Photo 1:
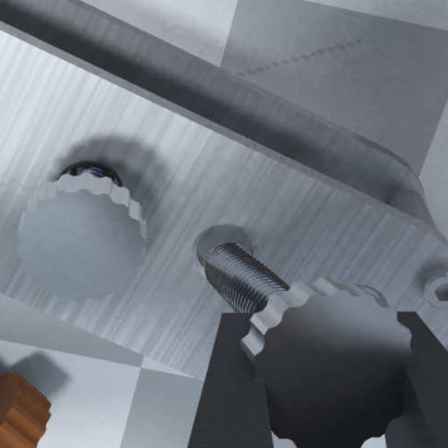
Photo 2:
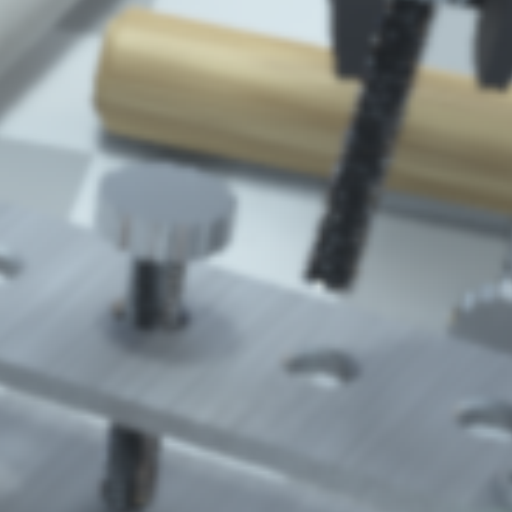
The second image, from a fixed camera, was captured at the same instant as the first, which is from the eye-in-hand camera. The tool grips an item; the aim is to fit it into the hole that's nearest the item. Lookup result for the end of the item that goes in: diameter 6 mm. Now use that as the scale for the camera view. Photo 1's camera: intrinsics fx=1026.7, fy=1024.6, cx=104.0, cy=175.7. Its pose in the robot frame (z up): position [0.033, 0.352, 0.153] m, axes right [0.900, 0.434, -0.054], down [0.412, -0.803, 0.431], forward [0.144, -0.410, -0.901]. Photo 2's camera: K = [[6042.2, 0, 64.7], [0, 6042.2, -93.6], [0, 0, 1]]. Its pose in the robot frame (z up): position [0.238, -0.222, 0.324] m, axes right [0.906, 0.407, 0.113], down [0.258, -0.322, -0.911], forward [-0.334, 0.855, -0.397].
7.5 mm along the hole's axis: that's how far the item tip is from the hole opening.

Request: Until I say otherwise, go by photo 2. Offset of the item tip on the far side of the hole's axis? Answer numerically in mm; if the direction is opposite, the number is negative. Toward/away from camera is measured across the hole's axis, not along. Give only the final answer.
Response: 3

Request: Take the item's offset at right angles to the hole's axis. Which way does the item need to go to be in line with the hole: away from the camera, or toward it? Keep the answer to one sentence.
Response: It needs to go toward the camera.

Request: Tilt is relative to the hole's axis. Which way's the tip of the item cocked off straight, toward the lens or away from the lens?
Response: Toward

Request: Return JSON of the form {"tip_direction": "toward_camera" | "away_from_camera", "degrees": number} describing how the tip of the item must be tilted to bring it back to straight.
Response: {"tip_direction": "away_from_camera", "degrees": 17}

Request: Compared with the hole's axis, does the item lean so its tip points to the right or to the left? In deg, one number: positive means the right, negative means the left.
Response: -8

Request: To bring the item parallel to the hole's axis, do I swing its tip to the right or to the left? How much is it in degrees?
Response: Right, 8°

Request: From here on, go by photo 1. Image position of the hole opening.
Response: x=225, y=253

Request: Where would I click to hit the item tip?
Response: x=227, y=265

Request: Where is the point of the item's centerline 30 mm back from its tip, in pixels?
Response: x=311, y=349

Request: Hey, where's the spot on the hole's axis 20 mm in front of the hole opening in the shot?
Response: x=234, y=345

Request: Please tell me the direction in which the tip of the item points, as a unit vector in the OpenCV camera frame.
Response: [-0.13, -0.16, 0.98]

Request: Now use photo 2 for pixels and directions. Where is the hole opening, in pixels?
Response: x=320, y=365

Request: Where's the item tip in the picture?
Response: x=326, y=287

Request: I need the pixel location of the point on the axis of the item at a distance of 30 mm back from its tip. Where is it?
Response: x=411, y=6

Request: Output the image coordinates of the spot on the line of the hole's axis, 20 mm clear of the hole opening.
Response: x=346, y=189

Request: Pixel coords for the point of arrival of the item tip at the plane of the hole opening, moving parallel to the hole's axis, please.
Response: x=316, y=352

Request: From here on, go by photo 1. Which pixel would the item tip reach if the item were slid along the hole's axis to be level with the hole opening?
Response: x=224, y=234
